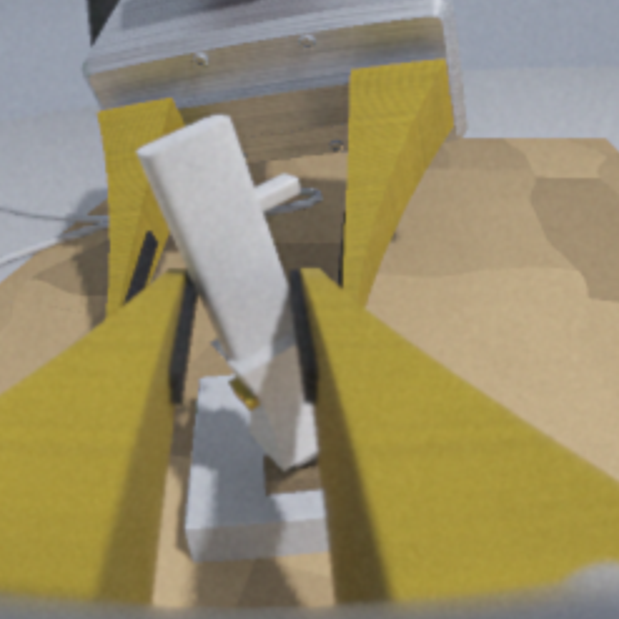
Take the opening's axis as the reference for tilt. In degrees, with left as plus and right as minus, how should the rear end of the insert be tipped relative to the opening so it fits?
-12.5°
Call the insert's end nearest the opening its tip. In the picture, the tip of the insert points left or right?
right
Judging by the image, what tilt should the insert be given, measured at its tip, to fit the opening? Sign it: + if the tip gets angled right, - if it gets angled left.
-12.5°
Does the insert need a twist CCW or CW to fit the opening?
It needs a 24.9° twist CW.
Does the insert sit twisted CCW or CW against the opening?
It sits twisted 24.9° CCW.
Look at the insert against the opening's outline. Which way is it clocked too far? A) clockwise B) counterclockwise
B
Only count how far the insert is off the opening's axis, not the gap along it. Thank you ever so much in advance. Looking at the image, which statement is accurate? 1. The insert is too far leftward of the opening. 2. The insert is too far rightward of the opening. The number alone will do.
2
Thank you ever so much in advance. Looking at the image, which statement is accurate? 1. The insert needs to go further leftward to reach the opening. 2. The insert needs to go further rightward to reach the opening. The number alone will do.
1
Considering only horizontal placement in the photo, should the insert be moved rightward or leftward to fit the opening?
It should be moved leftward.
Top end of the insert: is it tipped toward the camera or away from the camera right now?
toward
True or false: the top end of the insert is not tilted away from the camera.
True
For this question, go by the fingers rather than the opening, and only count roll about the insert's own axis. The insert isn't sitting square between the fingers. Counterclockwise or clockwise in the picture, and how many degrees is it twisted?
Counterclockwise, 25.4°
